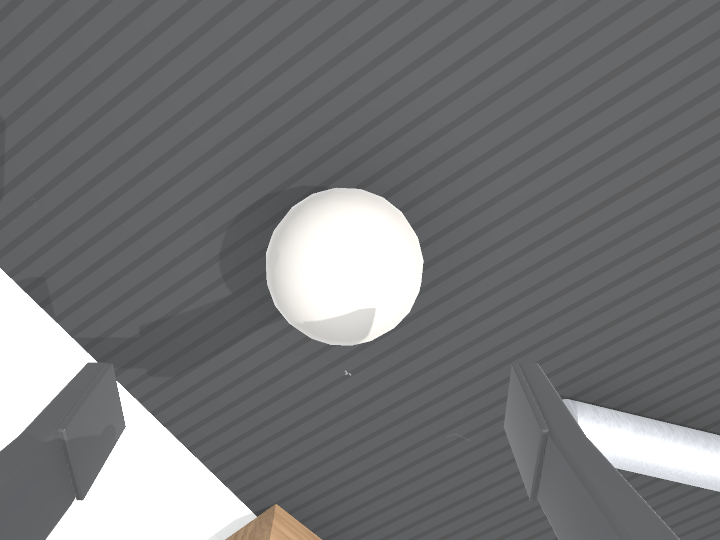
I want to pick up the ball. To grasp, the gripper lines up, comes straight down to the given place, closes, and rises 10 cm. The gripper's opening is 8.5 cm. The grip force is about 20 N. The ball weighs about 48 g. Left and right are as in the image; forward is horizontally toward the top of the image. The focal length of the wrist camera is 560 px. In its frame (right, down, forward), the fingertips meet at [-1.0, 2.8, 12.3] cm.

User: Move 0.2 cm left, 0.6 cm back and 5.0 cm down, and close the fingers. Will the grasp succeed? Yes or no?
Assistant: No
